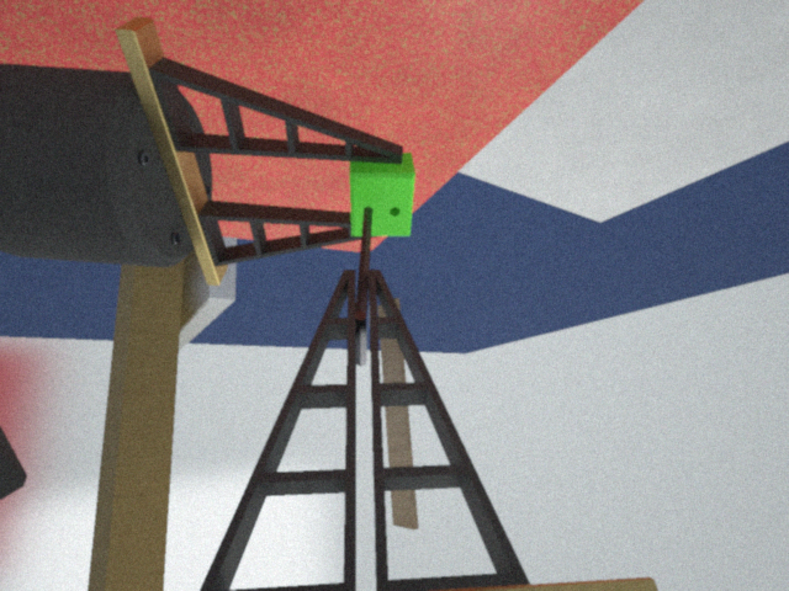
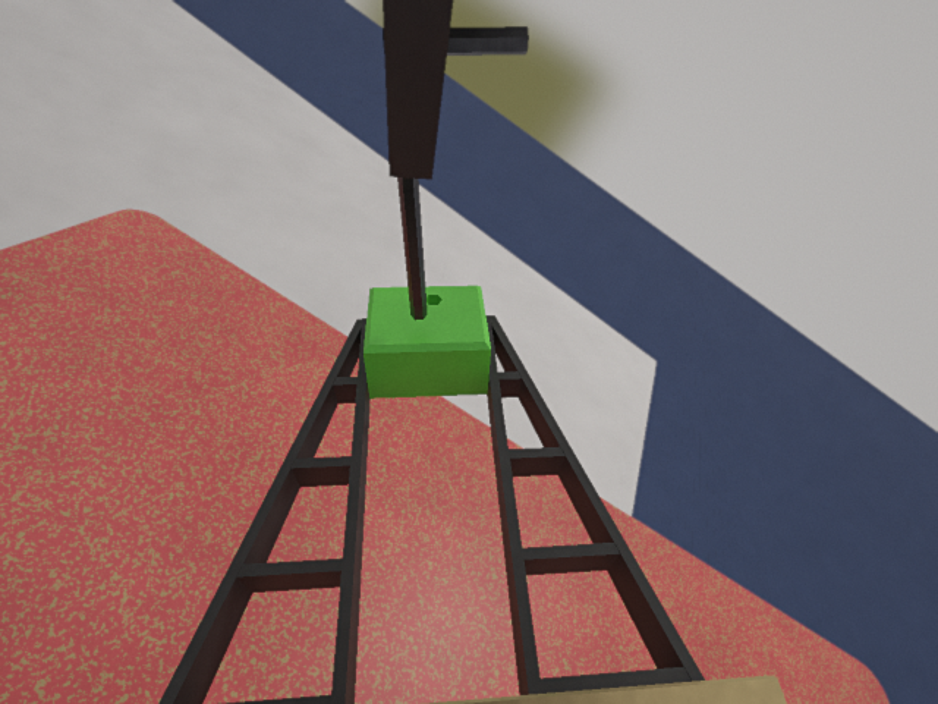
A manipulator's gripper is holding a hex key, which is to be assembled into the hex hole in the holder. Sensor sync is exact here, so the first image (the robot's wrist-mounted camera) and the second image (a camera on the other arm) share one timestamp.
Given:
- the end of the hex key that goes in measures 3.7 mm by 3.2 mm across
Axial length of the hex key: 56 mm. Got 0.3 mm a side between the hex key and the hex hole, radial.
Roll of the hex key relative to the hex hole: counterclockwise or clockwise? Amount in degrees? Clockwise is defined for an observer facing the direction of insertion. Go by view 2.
Can't tell exactly from this view: probably between 20° clockwise and 10° counterclockwise. I'd look again from closer, or from another side.
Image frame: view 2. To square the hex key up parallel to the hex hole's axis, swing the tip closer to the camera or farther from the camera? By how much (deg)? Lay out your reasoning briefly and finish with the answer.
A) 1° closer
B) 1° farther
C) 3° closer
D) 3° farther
If it were straight, the hex key would be seen about 50° from end-on
It's seen about 47° from end-on
Its rear end leans 50 - 47 = 3° closer to the camera, so its tip points farther from the camera
So: C
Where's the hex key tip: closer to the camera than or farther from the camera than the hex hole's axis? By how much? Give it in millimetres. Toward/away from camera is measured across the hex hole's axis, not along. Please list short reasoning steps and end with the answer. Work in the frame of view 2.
View 2: tip at (419,315), hex hole at (433,299)
View 1: tip at (368,210), hex hole at (394,211)
Let g be the gap along the axis, d the offset away from view 2's camera, and s the offset to the right in view 2
s ≈ -3.3 mm
In view 2 it looks -3.4 mm out along the axis: 0.79 g + 0.62 d + 0.01 s = -3.4
In view 1 it looks -9.5 mm across the axis (right is positive): 0.99 d - 0.14 s = -9.5
Solving: g = 3.6 mm, d = -10.1 mm
So: Closer, 10.1 mm
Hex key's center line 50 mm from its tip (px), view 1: (361,309)
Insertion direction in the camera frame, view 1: [-0.06, -0.72, 0.69]
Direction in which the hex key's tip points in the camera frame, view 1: [0.00, -0.70, 0.72]
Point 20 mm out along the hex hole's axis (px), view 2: (431,225)
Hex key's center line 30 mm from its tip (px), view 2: (409,192)
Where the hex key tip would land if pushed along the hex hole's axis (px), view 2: (419,327)
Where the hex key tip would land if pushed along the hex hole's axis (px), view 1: (368,204)
